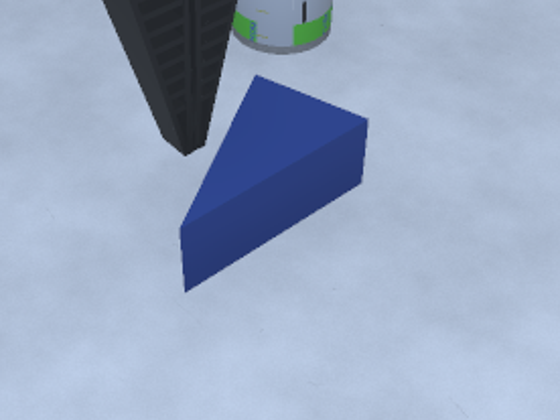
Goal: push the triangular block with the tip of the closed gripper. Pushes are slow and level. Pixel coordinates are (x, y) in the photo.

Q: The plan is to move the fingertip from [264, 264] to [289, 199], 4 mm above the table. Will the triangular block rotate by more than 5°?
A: No
